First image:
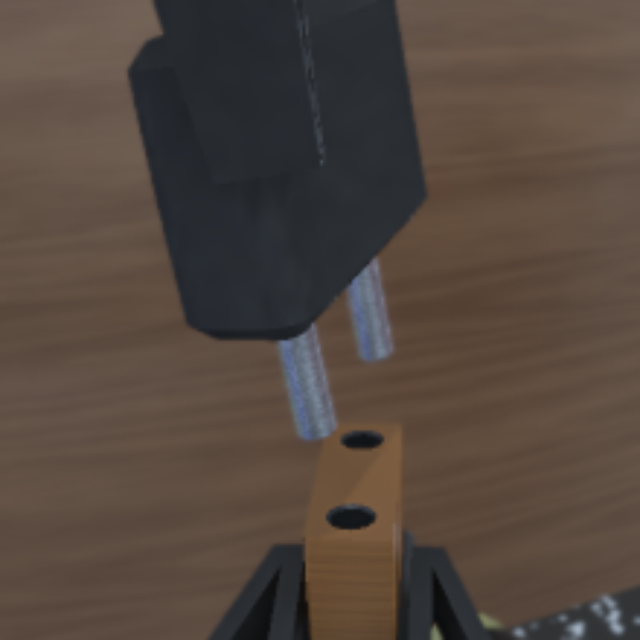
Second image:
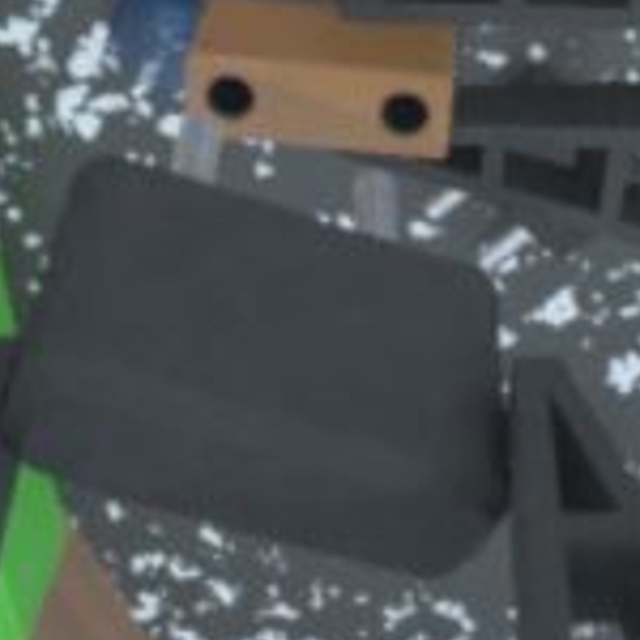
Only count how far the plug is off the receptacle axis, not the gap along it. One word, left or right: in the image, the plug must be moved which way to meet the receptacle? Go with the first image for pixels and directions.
right
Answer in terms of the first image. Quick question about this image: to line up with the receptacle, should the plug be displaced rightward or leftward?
It should be displaced rightward.
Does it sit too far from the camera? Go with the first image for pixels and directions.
Yes.
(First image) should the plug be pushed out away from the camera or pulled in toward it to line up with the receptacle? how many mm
pulled in toward the camera, 2 mm
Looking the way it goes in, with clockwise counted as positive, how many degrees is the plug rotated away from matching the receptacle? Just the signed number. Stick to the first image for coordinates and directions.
+17
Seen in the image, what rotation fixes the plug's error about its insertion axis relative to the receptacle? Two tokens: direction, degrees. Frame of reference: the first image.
anticlockwise 17
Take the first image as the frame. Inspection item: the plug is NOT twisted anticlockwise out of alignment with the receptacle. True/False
True
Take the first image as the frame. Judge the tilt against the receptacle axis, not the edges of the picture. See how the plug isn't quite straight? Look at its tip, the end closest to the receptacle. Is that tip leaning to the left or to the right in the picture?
Right
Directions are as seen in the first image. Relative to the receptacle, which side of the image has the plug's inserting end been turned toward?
Right
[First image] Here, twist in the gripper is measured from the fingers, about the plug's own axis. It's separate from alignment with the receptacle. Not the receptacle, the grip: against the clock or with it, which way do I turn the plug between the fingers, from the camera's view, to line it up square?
against
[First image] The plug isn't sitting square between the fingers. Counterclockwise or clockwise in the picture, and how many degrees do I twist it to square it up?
Counterclockwise, 20°
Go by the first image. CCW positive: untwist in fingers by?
+20°
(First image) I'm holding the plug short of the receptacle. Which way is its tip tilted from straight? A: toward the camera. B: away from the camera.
B
